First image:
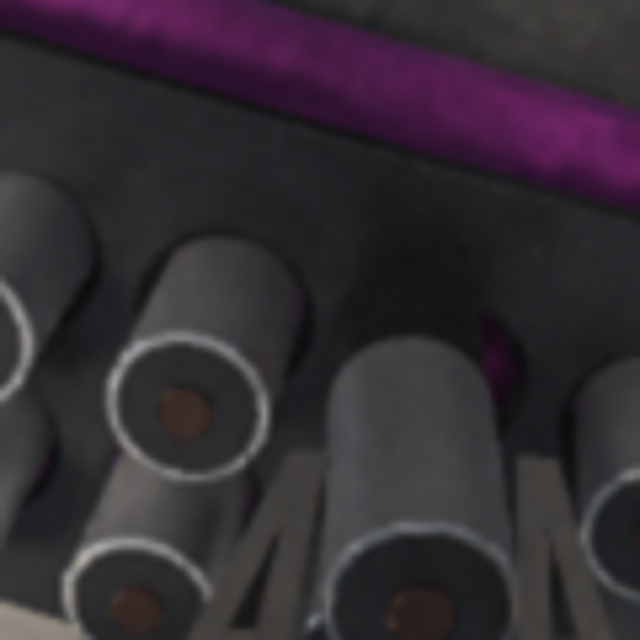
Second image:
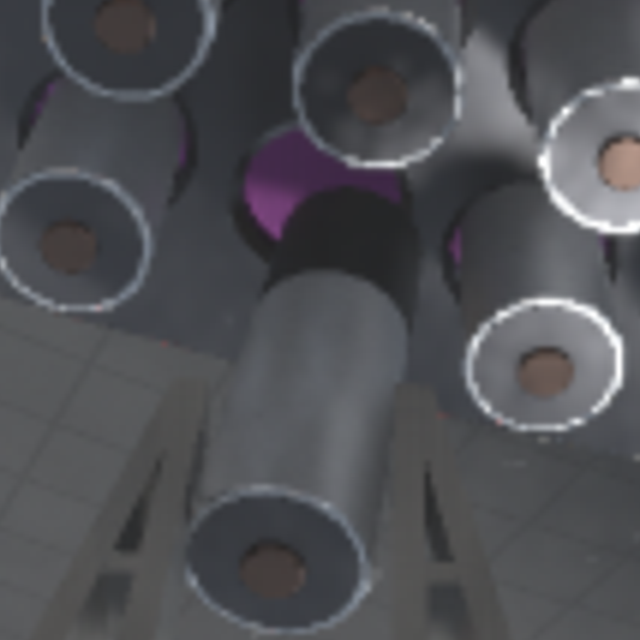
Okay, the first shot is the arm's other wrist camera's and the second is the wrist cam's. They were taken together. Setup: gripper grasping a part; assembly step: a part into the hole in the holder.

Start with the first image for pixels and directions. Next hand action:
Tilt the part's rear end 5° left, pivoting on its tip. Shift the part 4 mm right and 4 mm away from the camera. Then slide it straight in.

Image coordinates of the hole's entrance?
(437, 376)

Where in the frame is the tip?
(405, 333)

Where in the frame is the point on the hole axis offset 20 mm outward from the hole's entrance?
(426, 472)

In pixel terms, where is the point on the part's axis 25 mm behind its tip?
(412, 451)

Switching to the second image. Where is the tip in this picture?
(351, 249)

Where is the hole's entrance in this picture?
(320, 201)

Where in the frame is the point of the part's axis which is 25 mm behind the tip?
(317, 386)

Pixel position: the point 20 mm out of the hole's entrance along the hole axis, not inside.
(310, 304)

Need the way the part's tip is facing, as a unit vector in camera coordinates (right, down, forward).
[0.06, -0.29, 0.96]

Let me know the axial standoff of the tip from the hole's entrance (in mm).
1 mm

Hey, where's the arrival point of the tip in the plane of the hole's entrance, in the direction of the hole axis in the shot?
(351, 245)

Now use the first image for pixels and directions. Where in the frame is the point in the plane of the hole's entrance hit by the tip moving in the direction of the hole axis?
(406, 330)
